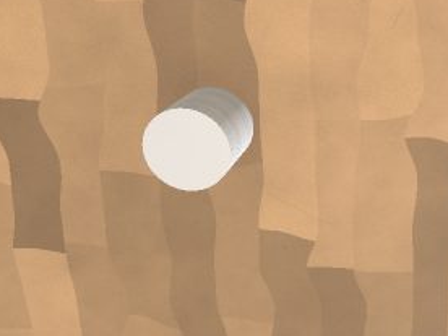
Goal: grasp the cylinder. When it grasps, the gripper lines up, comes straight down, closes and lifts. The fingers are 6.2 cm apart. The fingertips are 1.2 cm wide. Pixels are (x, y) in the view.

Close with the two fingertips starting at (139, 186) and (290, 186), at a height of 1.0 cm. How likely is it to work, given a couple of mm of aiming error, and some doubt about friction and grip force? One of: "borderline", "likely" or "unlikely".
unlikely
